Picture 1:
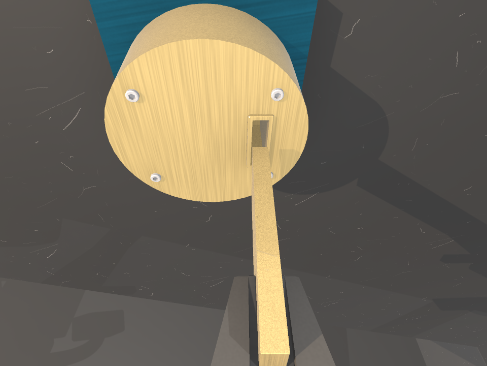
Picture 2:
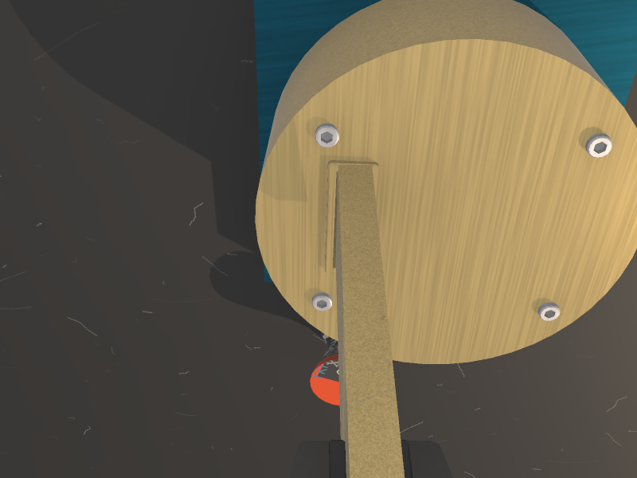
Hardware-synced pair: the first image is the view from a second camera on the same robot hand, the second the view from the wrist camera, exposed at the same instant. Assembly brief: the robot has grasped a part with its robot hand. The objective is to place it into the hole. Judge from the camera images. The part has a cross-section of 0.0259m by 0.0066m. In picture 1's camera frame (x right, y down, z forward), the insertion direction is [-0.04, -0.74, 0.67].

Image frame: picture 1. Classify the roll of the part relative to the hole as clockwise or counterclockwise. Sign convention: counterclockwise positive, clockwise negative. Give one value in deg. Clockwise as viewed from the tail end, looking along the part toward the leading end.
+1
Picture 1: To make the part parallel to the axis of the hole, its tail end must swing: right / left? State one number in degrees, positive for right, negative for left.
+2
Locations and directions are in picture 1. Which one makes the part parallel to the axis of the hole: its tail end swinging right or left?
Right
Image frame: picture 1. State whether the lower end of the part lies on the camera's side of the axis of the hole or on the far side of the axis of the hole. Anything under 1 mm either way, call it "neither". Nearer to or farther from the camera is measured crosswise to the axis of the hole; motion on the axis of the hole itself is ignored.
Far side
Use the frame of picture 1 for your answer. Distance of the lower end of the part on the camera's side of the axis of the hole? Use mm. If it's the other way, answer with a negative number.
-7.7
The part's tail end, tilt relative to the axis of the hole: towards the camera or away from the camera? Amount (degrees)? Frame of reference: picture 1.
6° towards
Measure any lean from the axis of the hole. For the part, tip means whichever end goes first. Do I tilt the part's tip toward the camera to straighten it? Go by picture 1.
Yes.
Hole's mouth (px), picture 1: [259, 144]
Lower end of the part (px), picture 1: [259, 170]
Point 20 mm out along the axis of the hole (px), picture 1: [263, 176]
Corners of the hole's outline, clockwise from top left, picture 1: [252, 120], [269, 120], [264, 165], [250, 165]
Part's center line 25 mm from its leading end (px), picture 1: [261, 211]
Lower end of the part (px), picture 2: [352, 215]
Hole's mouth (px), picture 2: [350, 222]
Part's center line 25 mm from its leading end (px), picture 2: [358, 304]
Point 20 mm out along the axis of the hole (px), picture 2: [349, 279]
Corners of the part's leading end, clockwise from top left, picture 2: [337, 164], [371, 164], [365, 260], [335, 260]
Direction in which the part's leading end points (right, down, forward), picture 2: [0.00, -0.67, 0.75]
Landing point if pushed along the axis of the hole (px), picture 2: [352, 193]
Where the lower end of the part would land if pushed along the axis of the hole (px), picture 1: [257, 157]
